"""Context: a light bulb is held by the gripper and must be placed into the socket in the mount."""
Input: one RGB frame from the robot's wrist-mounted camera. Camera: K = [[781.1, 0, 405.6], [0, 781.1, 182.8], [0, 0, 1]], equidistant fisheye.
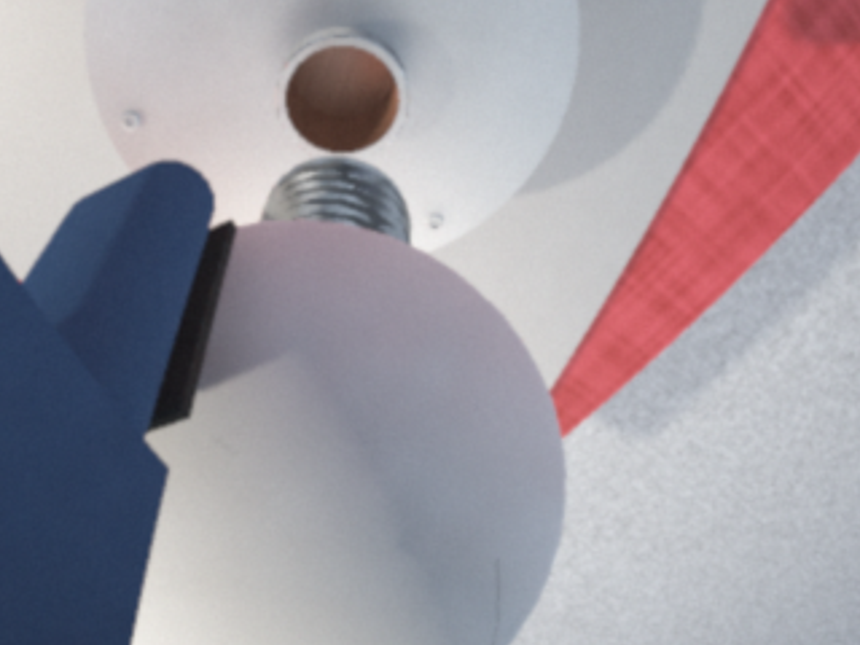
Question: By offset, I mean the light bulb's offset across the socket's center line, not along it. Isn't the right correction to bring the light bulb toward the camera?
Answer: Yes
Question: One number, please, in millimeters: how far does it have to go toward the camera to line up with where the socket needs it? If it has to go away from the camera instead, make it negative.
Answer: +2.9 mm
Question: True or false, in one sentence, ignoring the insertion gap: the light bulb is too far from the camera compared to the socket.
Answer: True, it is too far from the camera.
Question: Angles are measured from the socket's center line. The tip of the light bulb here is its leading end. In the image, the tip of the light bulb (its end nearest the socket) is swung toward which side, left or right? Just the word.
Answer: right
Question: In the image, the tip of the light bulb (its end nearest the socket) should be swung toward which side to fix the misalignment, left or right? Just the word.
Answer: left
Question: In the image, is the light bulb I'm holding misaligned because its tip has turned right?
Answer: Yes
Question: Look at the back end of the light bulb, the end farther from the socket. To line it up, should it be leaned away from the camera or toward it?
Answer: Toward it
